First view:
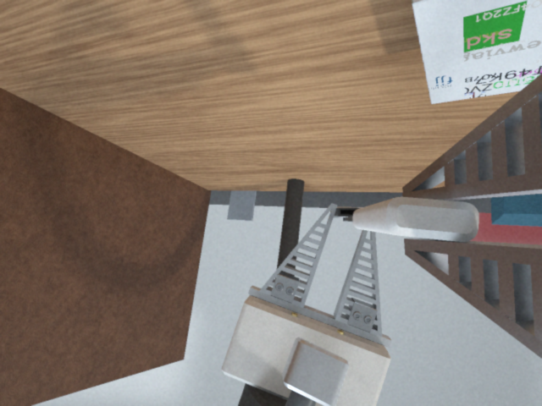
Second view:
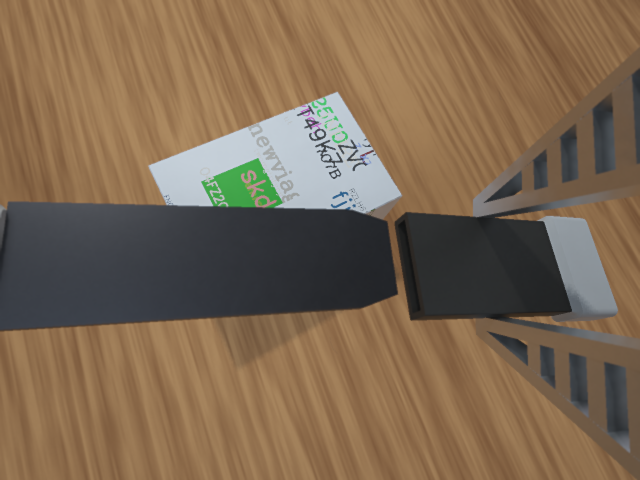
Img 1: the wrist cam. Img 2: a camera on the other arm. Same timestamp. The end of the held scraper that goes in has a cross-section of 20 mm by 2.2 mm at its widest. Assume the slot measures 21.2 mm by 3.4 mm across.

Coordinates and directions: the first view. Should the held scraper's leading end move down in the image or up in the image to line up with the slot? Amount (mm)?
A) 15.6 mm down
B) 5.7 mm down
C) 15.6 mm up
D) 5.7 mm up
D
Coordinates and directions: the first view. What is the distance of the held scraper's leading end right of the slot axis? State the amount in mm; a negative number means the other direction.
-0.4
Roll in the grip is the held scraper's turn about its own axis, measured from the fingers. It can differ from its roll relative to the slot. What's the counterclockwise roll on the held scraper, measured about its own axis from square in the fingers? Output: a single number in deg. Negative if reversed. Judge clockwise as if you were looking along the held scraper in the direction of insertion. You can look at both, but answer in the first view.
-6
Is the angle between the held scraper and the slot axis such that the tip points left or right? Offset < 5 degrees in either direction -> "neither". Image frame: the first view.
neither
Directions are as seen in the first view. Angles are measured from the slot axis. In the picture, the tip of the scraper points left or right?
right
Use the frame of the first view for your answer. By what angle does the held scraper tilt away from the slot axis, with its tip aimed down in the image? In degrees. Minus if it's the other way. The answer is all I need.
+1
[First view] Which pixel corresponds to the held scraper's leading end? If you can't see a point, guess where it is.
(357, 220)
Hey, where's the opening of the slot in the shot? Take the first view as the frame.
(356, 212)
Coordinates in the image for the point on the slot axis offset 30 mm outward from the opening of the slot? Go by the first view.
(363, 212)
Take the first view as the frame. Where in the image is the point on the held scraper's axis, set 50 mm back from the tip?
(369, 220)
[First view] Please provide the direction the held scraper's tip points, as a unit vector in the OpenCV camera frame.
[0.14, 0.06, 0.99]
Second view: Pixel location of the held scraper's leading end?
(391, 257)
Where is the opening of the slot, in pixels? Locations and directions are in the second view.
(408, 265)
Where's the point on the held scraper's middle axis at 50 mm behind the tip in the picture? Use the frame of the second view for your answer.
(123, 262)
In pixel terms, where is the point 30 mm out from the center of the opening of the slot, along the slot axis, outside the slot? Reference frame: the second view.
(277, 262)
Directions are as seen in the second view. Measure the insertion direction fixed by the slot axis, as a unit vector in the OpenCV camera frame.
[0.95, 0.04, 0.31]
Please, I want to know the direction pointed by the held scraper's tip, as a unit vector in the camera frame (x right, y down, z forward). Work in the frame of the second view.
[0.95, 0.00, 0.30]
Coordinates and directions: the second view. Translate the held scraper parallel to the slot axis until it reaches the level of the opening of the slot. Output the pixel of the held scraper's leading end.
(422, 258)
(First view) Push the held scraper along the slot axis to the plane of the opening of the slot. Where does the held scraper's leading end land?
(355, 220)
